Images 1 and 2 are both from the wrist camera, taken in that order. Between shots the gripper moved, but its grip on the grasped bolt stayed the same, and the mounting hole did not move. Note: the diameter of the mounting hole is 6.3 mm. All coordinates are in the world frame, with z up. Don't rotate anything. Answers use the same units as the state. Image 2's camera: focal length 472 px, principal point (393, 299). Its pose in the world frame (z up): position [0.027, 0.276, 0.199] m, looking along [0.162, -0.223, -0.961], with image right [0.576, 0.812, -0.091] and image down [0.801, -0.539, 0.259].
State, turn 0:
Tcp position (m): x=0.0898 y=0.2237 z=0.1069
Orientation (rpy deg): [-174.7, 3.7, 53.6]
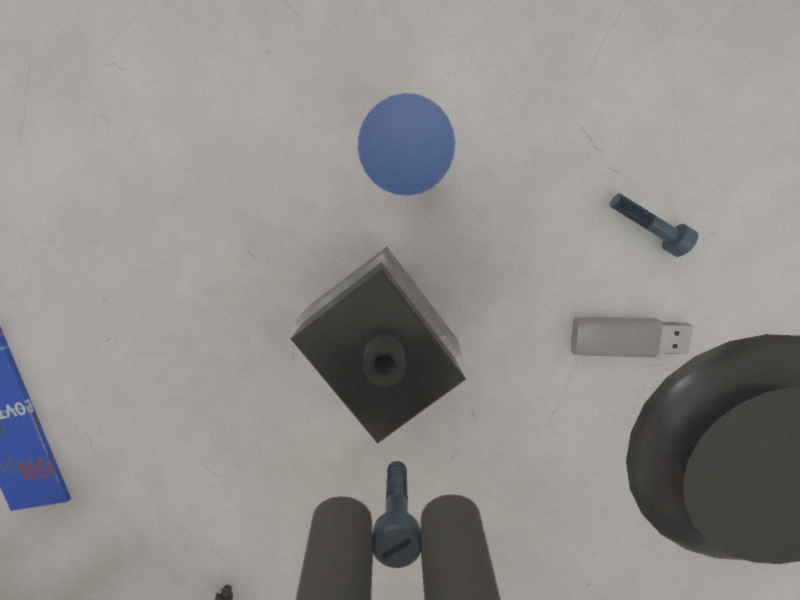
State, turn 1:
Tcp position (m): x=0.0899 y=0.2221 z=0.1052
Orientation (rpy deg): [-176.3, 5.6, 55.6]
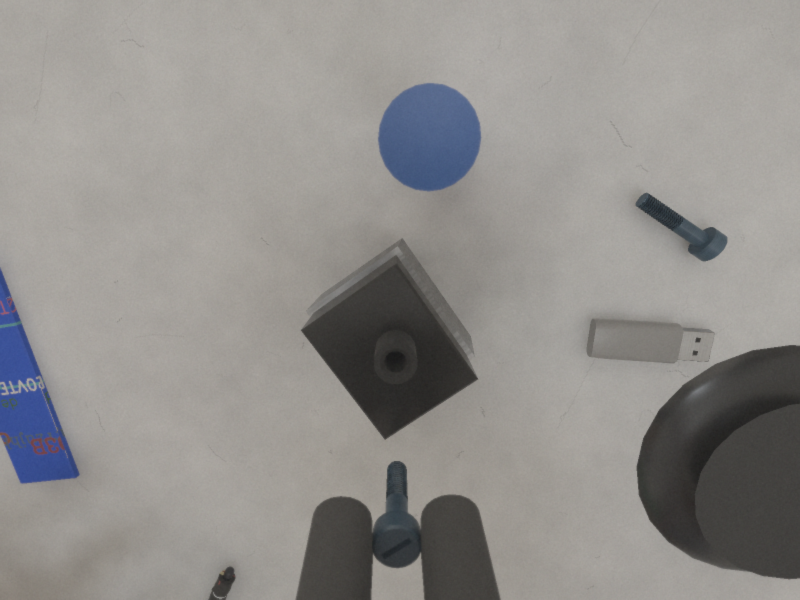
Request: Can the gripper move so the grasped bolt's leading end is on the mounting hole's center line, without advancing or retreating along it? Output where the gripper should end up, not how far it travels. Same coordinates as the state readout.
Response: x=0.0629 y=0.2405 z=0.1032
